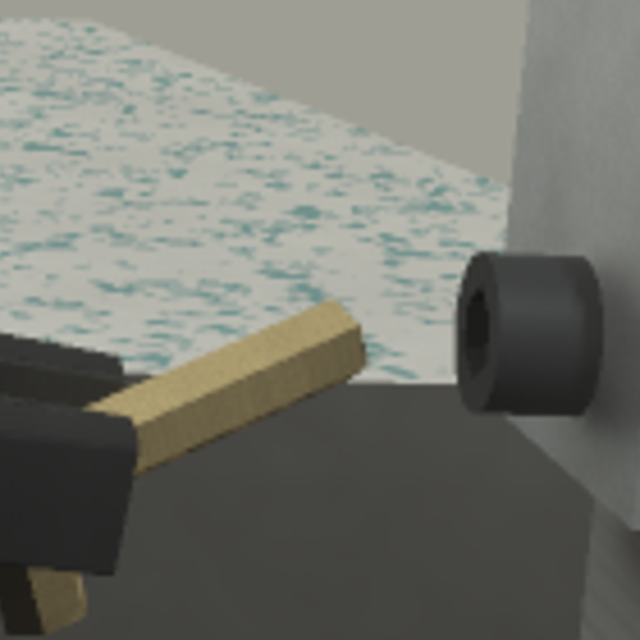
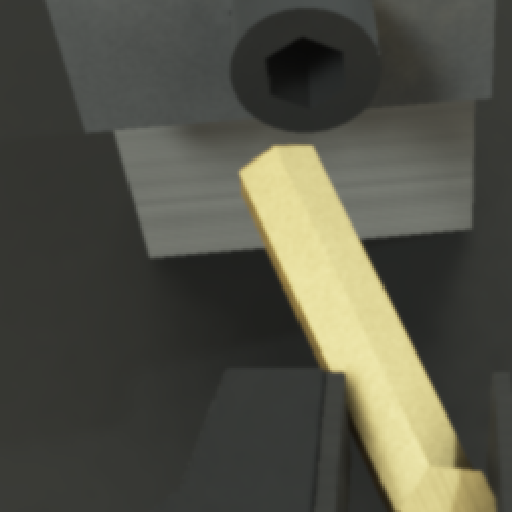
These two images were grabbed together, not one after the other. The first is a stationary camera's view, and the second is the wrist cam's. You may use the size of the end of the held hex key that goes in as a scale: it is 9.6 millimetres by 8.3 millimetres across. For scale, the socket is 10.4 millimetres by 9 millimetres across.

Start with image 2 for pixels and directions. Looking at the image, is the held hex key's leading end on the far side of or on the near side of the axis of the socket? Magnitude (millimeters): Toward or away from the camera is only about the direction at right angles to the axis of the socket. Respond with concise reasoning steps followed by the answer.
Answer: Image 2: tip at x=274, y=166, socket at x=306, y=73
Image 1: tip at x=346, y=336, socket at x=476, y=332
Let g be the gap along the axis, d the offset away from image 2's camera, and s the offset to the right in image 2
s ≈ -4.0 mm
In image 2 it looks 9.7 mm out along the axis: 0.59 g + 0.81 d + 0.02 s = 9.7
In image 1 it looks 14.2 mm out along the axis: 0.96 g + 0.08 d - 0.28 s = 14.2
Solving: g = 13.4 mm, d = 2.3 mm
Final answer: 2.3 mm to the far side

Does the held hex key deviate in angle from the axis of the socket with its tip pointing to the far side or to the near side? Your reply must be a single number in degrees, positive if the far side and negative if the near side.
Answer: -19

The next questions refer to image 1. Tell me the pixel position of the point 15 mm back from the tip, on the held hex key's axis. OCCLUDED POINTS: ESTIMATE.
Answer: x=232, y=387

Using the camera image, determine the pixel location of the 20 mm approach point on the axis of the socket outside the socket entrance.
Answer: x=297, y=325

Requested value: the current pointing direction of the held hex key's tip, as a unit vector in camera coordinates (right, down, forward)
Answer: [0.80, -0.33, 0.50]

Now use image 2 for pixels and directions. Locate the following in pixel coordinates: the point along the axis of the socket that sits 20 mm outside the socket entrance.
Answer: x=313, y=190

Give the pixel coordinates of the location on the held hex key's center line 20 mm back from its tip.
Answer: x=349, y=324

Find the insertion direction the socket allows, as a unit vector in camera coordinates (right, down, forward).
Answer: [-0.09, -0.72, 0.69]

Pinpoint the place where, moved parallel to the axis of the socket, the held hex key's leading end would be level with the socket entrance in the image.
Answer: x=272, y=90

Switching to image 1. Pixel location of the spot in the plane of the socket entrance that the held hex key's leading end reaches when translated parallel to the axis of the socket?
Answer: x=464, y=341

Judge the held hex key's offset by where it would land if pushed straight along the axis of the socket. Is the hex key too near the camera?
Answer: No

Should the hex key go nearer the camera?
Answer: Yes
